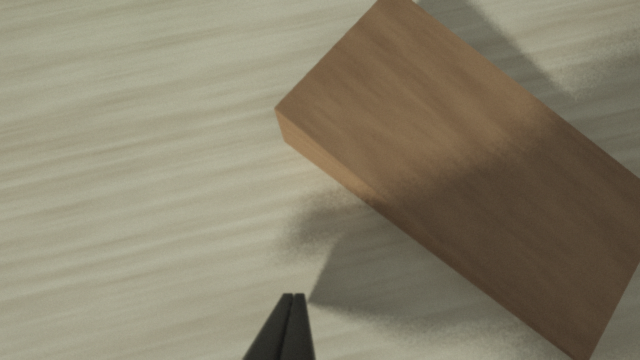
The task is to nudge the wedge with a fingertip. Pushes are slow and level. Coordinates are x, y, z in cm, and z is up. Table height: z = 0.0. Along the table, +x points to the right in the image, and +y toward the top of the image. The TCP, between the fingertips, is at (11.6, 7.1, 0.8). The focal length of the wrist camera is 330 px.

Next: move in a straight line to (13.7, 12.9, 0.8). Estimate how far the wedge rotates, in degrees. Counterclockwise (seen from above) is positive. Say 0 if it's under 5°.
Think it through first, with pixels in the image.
The push goes from (294, 307) to (363, 120).
In the image, it goes mostly up.
The center of mass is at (434, 138).
The push's line passes left of the center of mass.
Pushing up, left of the center of mass, turns it clockwise.
Answer: -21
